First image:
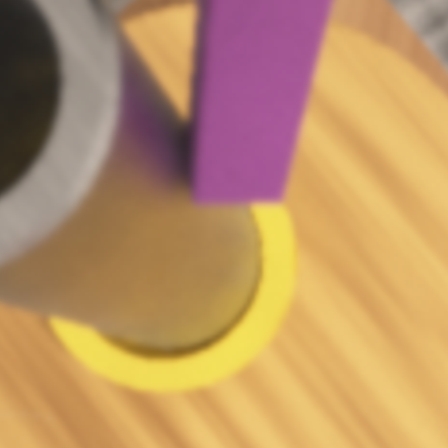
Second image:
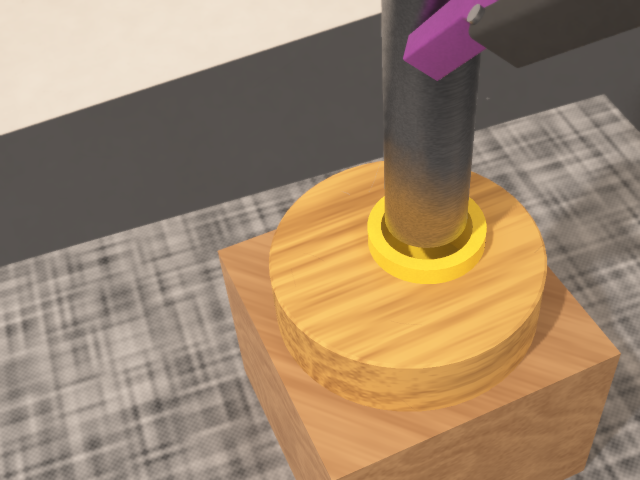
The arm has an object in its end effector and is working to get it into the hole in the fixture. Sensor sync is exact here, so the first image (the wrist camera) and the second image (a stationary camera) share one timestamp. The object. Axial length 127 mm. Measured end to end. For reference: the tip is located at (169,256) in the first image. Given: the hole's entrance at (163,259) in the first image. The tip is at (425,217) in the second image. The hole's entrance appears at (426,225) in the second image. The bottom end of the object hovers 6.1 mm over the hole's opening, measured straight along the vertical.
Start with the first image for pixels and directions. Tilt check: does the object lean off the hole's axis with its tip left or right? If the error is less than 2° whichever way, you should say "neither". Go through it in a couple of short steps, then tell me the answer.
Tip at (169,256)
50 mm back along its center line: (112,216)
If it were straight, that would be at (111,216)
The difference has a component of 1.6 px right
At about 7.81 px/mm, that's 1.6 / 7.81 = 0.2 mm
Its back end leans asin(0.2 / 50) = 0° that way
So: neither

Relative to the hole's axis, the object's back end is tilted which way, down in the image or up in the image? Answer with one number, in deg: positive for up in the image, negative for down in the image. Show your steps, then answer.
Tip at (169,256)
50 mm back along its center line: (112,216)
If it were straight, that would be at (111,216)
The difference has a component of 0.8 px up in the image
At about 8.0 px/mm, that's 0.8 / 8.0 = 0.1 mm
Its back end leans asin(0.1 / 50) = 0° that way
So: 0
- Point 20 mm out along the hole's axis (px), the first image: (142,246)
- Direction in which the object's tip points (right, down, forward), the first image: [0.20, 0.01, 0.98]
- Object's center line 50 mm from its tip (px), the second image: (429,106)
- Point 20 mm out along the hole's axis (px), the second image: (427,185)
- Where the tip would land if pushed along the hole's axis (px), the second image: (425,228)
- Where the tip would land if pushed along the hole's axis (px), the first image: (174,260)

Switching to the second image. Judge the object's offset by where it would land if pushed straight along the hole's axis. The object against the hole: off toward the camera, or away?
toward the camera

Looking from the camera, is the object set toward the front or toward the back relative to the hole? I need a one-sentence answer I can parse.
It is set toward the front.
